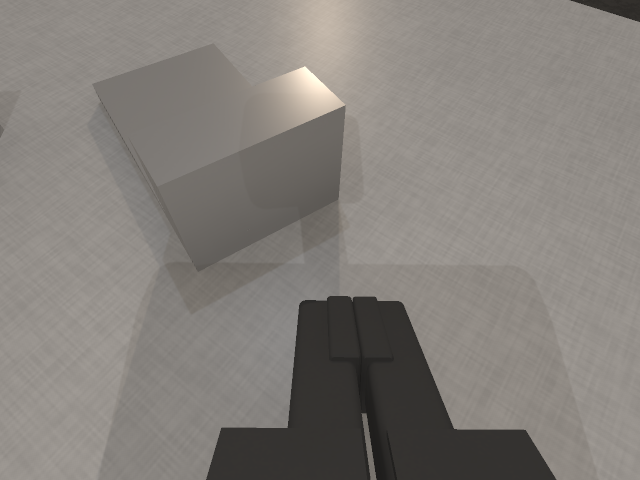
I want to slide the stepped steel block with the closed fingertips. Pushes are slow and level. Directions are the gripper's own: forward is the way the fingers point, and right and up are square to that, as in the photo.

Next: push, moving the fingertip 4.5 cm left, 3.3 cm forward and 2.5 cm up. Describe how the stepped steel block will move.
It slides, and turns clockwise by about 20° (seen from above).
